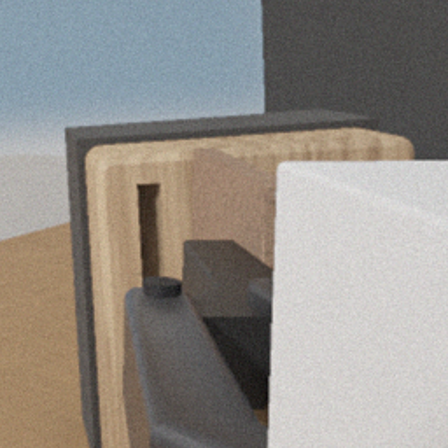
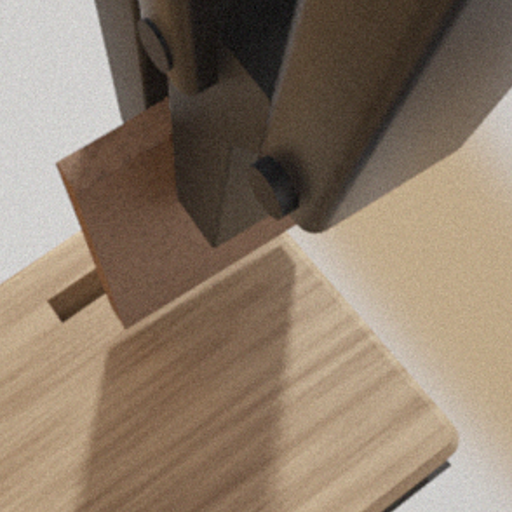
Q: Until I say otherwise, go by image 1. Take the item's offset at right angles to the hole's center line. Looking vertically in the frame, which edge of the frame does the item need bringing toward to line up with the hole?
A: The bottom edge
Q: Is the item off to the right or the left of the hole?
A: It's off to the right.
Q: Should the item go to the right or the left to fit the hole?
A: It should go to the left.
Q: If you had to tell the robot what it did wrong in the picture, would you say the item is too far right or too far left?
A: I'd say it's too far right.
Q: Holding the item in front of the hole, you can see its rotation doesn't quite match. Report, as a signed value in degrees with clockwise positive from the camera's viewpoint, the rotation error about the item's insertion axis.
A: +4 degrees
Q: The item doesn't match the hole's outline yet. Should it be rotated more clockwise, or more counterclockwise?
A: It should be rotated more counterclockwise.
